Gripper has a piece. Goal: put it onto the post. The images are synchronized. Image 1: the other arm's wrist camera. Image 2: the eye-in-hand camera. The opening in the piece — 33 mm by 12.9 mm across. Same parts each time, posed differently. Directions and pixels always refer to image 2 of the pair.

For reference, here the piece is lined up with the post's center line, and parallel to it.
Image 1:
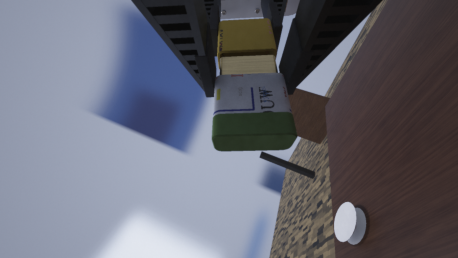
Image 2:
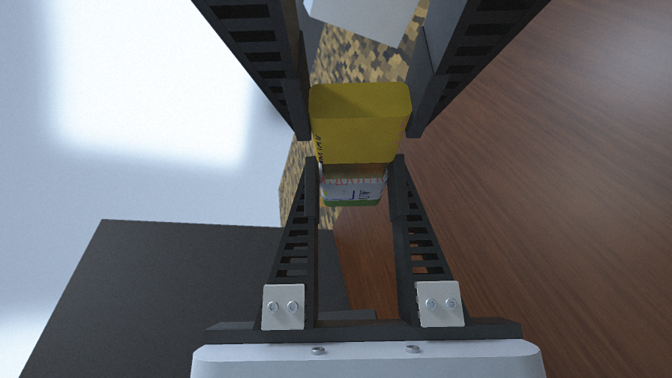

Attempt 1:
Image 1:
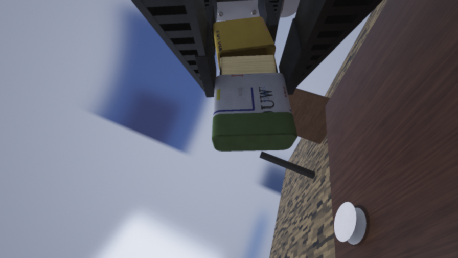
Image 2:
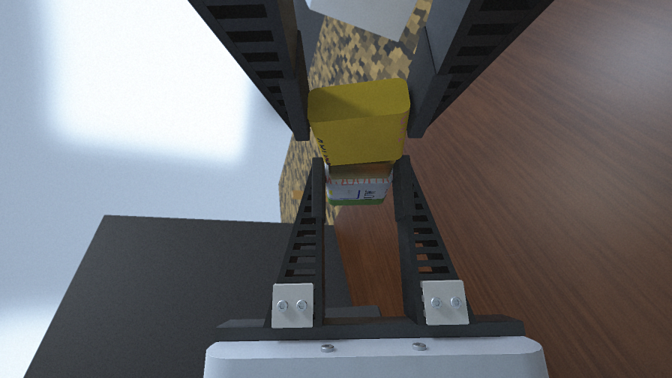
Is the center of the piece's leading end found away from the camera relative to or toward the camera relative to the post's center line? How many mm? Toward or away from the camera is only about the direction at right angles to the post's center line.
toward, 0.1 mm
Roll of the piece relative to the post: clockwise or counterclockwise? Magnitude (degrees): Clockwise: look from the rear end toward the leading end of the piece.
0.0°
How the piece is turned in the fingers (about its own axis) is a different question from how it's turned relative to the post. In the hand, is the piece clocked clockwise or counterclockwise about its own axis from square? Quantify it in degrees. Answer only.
clockwise, 0.1°
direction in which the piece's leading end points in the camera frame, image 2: [0.15, 0.39, 0.91]

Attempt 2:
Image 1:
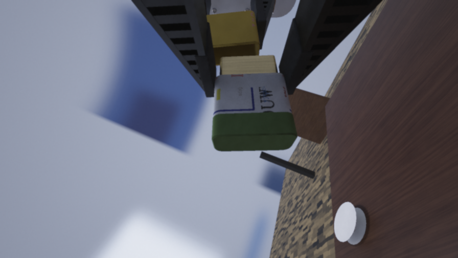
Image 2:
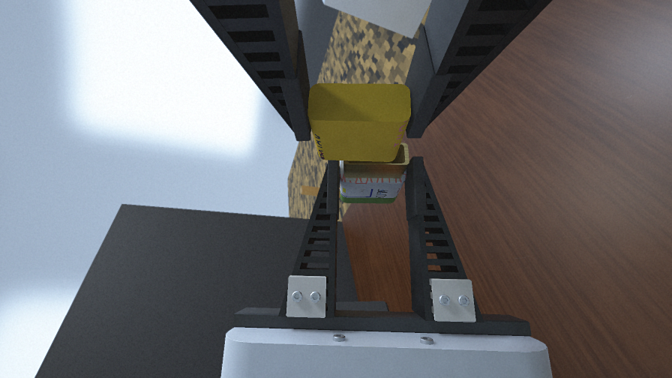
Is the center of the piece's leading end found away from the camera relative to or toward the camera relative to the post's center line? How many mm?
toward, 2.2 mm
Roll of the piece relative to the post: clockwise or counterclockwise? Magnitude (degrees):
clockwise, 2.3°
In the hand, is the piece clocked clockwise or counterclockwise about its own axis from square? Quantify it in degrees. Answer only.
clockwise, 4.6°
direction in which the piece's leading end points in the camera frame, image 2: [0.06, 0.33, 0.94]

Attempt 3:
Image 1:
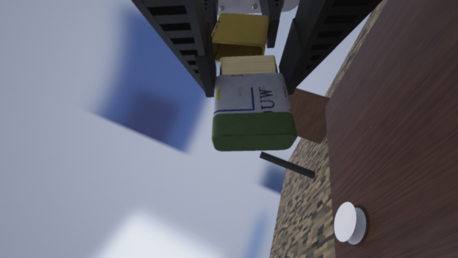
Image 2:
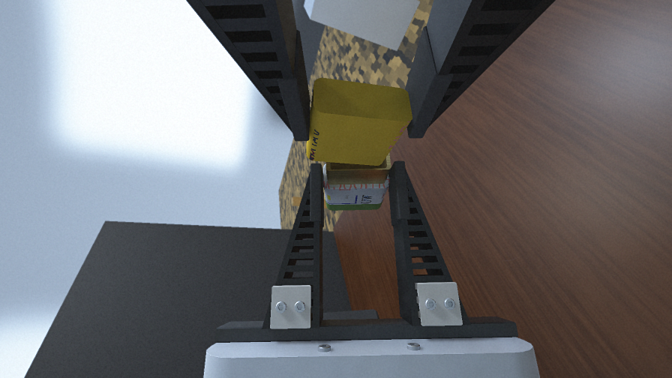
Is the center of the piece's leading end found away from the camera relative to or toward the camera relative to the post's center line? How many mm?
toward, 0.9 mm
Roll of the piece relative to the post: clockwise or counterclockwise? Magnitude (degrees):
0.0°
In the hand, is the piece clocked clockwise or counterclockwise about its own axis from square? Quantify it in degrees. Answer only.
0.0°
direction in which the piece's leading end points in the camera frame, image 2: [-0.18, 0.40, 0.90]

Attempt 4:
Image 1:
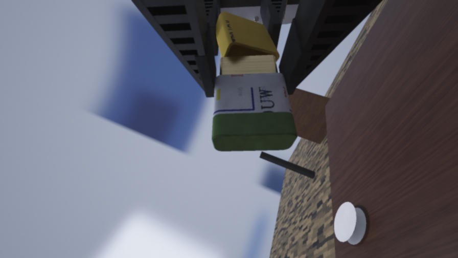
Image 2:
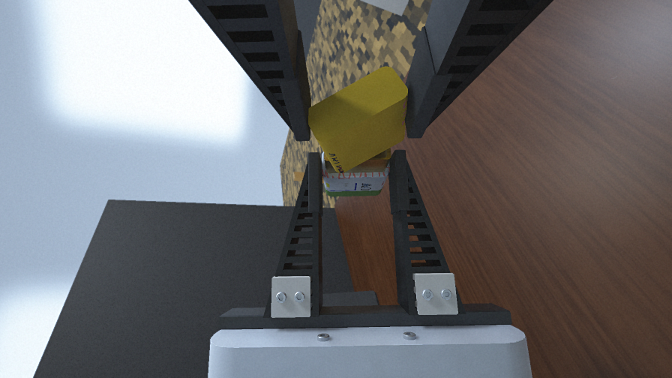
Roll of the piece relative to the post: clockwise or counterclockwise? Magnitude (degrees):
counterclockwise, 24.7°
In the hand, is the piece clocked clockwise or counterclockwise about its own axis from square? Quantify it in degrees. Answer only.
counterclockwise, 24.8°
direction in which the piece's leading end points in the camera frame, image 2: [0.21, 0.29, 0.93]
